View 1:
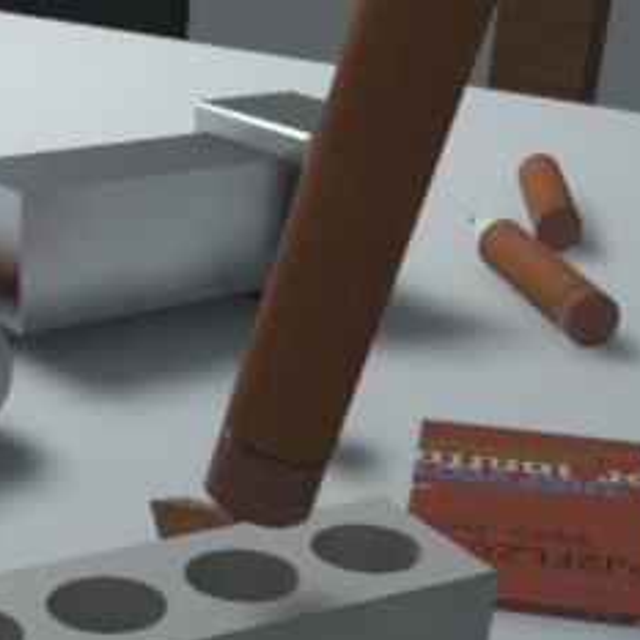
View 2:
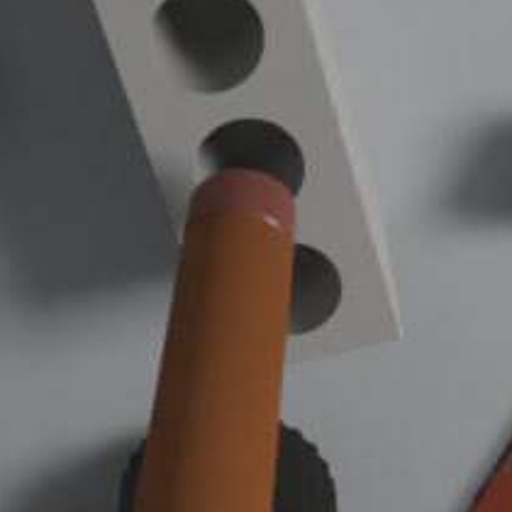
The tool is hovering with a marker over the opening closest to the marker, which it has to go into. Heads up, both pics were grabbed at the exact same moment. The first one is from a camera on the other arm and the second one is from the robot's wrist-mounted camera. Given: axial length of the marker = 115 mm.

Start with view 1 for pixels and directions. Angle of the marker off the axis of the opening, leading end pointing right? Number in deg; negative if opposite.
-13

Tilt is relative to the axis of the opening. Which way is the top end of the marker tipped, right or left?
It's tipped right.

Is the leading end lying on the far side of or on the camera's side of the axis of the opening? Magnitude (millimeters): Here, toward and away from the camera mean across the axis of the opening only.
camera's side, 0.6 mm

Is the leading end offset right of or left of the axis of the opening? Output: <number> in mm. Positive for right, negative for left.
1.2

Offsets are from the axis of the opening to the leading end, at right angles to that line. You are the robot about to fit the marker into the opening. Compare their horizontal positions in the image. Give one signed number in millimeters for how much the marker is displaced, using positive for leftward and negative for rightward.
-1.2 mm
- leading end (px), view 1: [255, 503]
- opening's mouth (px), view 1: [242, 575]
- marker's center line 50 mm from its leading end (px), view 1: [366, 178]
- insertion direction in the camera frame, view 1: [-0.04, 0.86, 0.50]
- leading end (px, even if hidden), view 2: [242, 208]
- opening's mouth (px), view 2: [249, 169]
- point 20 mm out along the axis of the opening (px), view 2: [248, 224]
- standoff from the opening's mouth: 12.4 mm
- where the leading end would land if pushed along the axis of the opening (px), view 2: [243, 175]
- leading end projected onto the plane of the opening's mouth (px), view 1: [249, 577]

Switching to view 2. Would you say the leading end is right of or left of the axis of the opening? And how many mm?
left, 0.8 mm

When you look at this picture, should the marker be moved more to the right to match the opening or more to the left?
right

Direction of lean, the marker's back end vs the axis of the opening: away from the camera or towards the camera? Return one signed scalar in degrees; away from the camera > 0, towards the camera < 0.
13

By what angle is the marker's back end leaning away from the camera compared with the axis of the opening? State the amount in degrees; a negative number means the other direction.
13
